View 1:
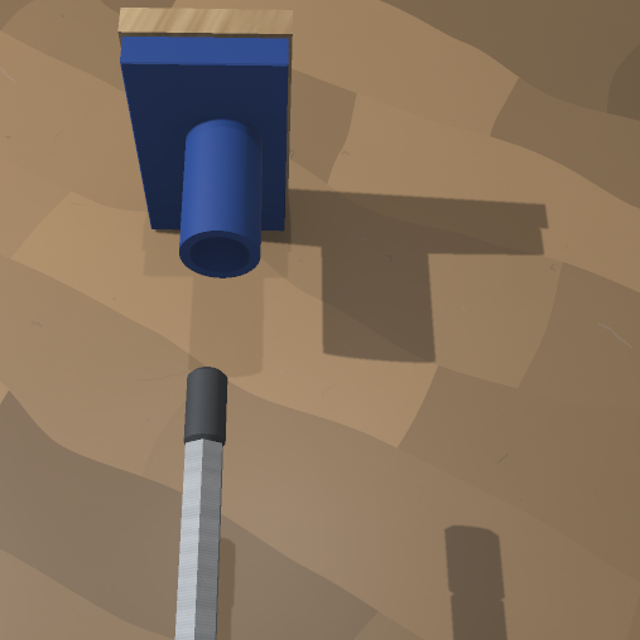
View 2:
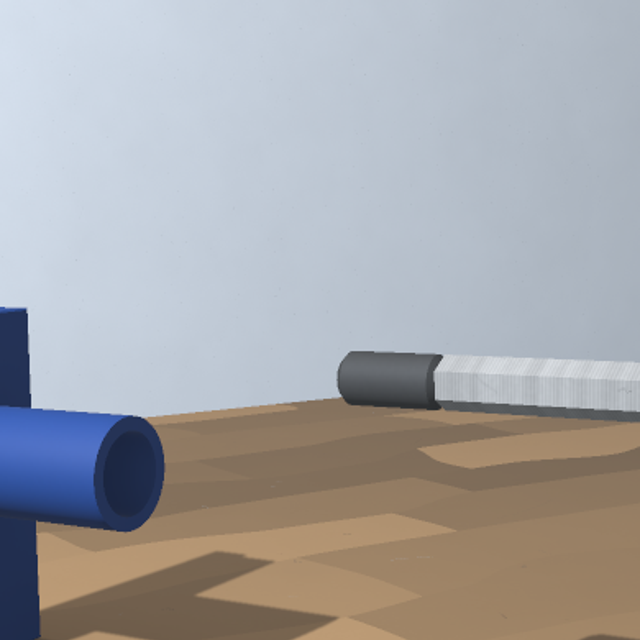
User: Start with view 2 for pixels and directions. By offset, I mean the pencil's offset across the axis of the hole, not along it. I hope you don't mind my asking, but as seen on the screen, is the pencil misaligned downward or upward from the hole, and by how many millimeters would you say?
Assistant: Upward, 16 mm
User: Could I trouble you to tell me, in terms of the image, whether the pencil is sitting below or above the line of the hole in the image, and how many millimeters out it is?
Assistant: Above, 16 mm
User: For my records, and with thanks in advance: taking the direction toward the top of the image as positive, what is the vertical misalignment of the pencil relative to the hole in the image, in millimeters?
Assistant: +16 mm
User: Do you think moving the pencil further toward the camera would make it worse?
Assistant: Yes
